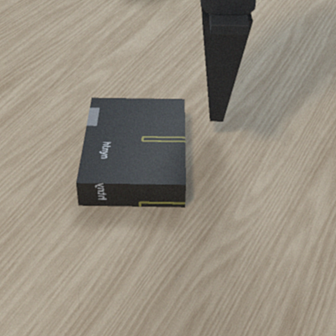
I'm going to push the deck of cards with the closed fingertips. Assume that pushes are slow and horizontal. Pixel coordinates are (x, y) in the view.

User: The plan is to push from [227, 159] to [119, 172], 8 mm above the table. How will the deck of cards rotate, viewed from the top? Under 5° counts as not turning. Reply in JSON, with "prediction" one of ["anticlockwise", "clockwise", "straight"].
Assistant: {"prediction": "clockwise"}
